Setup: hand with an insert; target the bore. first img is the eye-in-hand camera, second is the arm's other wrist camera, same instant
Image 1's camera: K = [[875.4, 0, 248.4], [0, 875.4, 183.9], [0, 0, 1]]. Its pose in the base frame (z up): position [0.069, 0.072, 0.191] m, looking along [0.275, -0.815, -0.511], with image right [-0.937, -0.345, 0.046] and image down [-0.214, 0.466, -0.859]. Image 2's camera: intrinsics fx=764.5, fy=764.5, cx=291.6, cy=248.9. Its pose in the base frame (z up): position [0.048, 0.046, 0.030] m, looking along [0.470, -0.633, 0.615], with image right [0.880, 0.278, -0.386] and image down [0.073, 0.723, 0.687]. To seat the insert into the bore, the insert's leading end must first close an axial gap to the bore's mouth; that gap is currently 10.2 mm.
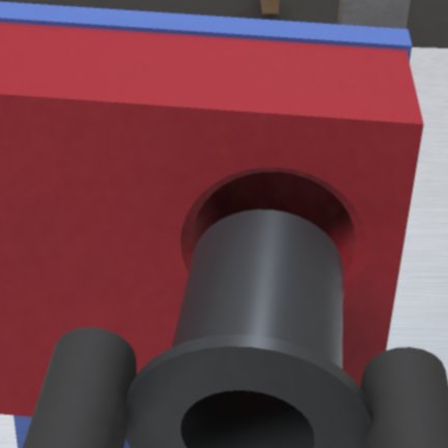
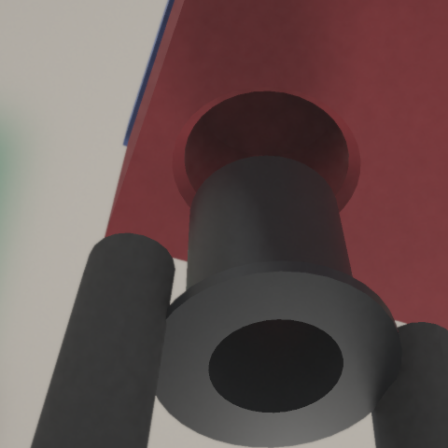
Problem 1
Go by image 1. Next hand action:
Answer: Swing the insert's tail end 5° toward the camera, pivoting on its leading end. Shift the insert 2.7 mm away from the camera. Then slide it straight in.
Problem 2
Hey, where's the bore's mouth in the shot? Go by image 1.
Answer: (273, 248)
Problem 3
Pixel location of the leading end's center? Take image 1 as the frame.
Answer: (267, 270)
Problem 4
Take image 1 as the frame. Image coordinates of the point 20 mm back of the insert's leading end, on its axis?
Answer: (256, 361)
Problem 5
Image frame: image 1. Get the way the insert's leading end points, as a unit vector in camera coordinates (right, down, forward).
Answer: [0.10, -0.58, 0.81]
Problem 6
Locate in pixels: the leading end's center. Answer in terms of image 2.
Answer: (264, 219)
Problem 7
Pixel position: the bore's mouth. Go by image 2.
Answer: (266, 169)
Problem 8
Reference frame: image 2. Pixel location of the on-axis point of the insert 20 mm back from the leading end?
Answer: (270, 300)
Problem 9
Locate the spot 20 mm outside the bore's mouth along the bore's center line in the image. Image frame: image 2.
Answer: (265, 247)
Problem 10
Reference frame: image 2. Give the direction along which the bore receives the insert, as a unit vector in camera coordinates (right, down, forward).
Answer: [-0.02, -0.67, 0.74]
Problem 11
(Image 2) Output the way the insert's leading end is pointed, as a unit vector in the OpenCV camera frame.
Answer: [-0.07, -0.62, 0.78]
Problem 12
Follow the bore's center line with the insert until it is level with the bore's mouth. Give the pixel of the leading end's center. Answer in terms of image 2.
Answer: (265, 182)
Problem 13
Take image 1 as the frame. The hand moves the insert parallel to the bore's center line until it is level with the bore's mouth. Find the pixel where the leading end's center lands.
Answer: (270, 235)
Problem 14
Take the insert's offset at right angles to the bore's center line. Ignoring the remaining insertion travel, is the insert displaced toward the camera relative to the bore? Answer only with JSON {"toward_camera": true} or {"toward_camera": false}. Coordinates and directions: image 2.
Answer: {"toward_camera": false}
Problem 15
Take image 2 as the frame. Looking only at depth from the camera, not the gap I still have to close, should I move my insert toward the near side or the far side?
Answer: Toward the near side.
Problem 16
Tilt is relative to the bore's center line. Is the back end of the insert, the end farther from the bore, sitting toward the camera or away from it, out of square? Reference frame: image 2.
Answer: Toward the camera
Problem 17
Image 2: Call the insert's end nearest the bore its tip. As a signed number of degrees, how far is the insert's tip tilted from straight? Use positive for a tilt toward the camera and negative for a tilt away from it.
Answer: -4°
